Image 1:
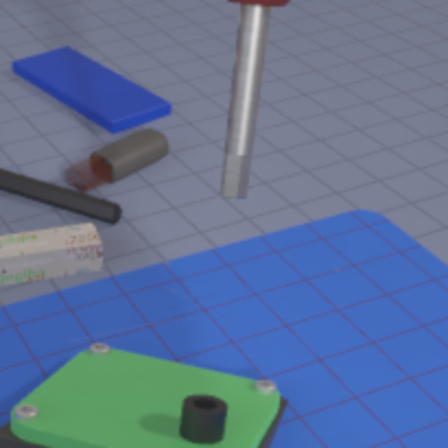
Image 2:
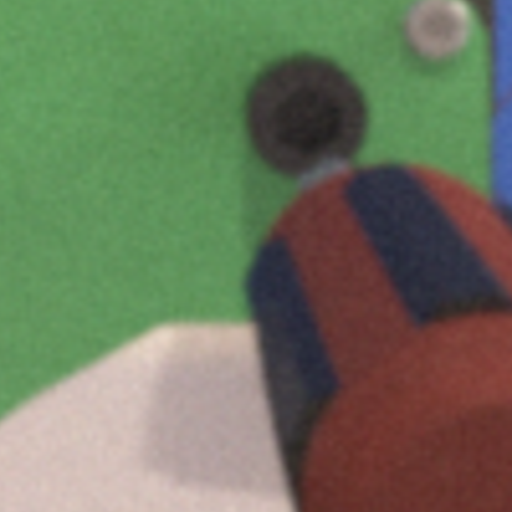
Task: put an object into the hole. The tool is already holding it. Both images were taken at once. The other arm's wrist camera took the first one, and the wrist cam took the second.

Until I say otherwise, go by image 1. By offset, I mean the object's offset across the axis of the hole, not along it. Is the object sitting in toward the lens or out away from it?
out
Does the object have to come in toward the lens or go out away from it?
in
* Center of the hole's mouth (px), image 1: [205, 404]
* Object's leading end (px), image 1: [233, 196]
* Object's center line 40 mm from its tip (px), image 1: [255, 7]
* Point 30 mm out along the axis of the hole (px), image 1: [219, 294]
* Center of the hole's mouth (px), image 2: [308, 120]
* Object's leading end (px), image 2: [333, 197]
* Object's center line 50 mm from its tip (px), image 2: [398, 319]
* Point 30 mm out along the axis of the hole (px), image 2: [330, 159]
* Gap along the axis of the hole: 54 mm
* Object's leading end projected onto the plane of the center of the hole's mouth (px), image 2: [293, 120]
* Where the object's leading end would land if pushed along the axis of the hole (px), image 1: [206, 402]
